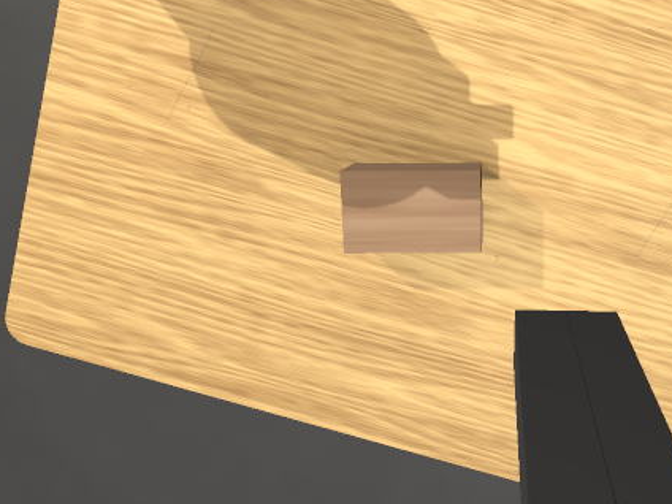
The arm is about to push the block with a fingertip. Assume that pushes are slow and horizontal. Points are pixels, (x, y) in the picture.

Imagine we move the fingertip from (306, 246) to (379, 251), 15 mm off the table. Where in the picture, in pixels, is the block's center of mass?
(415, 206)

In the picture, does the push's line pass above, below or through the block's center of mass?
Below it

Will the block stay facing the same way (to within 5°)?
No
